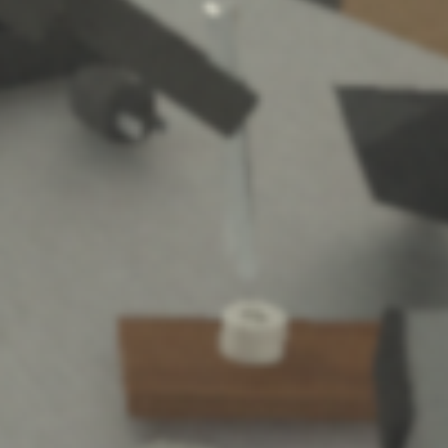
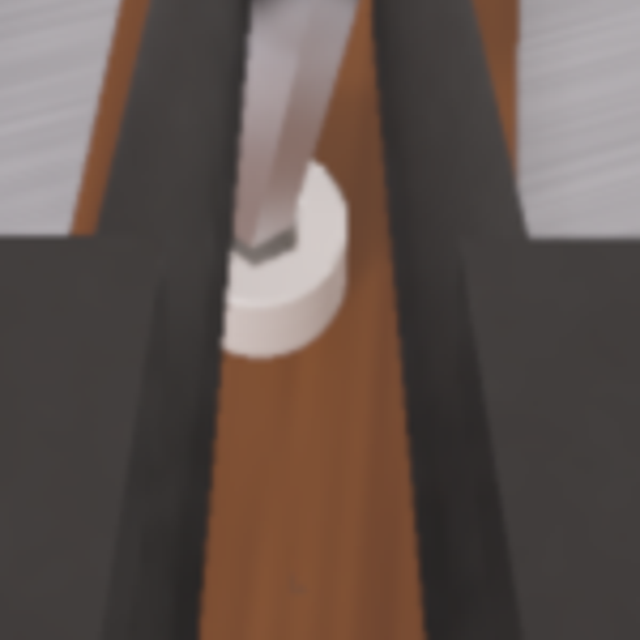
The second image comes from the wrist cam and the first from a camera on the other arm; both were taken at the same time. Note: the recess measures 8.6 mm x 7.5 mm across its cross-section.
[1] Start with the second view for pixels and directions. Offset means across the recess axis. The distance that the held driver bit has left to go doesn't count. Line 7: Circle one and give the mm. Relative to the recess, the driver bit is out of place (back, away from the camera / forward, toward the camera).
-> Forward, toward the camera, 4.5 mm
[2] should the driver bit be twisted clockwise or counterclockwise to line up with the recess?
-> clockwise
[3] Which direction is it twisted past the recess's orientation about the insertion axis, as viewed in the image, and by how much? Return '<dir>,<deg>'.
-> counterclockwise,6
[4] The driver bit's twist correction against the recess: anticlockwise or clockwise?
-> The twist correction is clockwise.
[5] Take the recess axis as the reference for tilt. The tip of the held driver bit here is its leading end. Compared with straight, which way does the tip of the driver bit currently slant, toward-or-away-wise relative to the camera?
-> Away from the camera
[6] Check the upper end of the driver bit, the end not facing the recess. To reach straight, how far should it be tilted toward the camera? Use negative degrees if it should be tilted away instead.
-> -11°
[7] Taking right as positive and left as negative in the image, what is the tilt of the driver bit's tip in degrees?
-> -5°
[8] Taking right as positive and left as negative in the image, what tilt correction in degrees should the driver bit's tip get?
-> 5°
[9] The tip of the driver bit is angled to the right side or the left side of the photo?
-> It is angled to the left side.
